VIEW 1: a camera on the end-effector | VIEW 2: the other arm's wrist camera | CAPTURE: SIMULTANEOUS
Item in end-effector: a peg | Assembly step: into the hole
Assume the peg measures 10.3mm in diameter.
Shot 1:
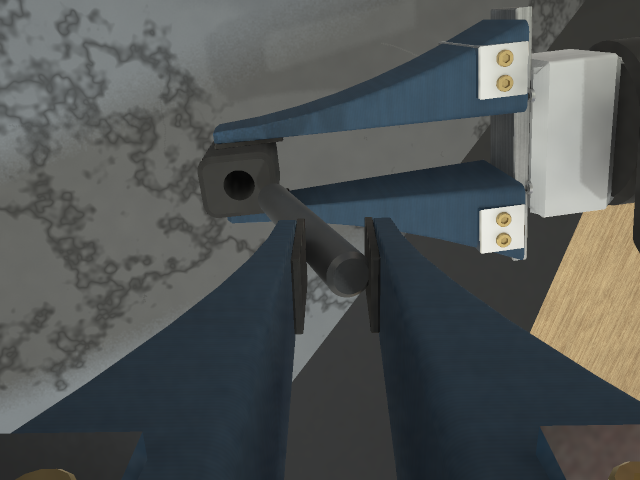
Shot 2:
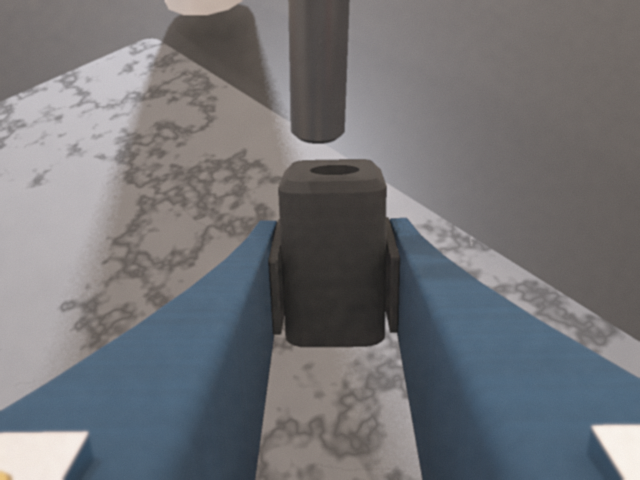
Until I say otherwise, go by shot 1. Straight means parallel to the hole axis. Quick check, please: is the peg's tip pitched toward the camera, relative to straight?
No
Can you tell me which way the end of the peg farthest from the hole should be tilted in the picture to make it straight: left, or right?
Left
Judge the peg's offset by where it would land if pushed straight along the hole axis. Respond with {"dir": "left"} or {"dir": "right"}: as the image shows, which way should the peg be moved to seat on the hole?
{"dir": "left"}
